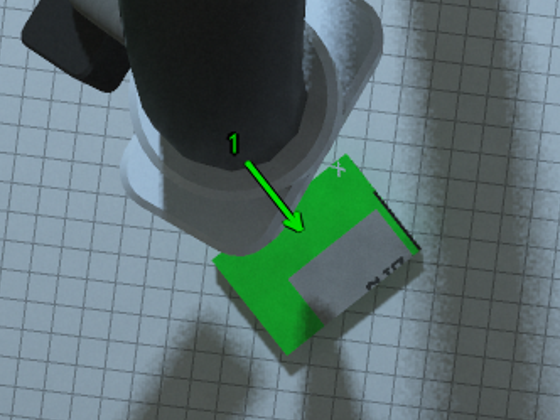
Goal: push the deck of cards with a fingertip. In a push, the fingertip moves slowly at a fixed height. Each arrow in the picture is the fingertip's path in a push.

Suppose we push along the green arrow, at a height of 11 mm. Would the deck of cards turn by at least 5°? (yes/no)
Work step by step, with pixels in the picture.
The push goes from (248, 163) to (299, 228).
In the picture, it goes mostly down.
The center of mass is at (317, 253).
The push's line passes through the center of mass.
Pushing down, through the center of mass, slides it with almost no turn.
Answer: no
